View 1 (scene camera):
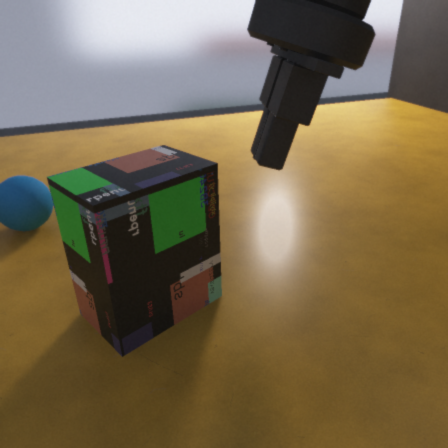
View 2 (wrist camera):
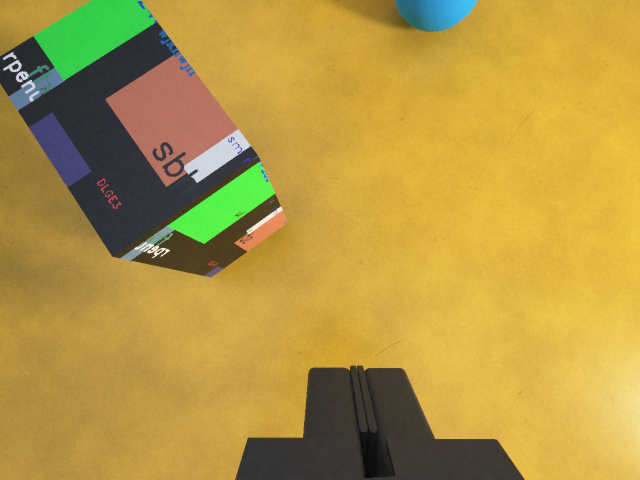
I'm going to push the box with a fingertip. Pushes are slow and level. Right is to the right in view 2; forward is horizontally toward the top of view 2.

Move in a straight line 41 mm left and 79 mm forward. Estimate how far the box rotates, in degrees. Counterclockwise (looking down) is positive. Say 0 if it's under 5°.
22

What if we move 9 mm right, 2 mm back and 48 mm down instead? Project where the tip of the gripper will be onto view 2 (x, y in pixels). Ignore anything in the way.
(366, 370)

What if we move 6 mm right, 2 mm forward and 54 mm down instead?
(359, 358)

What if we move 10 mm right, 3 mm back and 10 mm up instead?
(397, 412)

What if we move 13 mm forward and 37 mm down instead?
(347, 338)
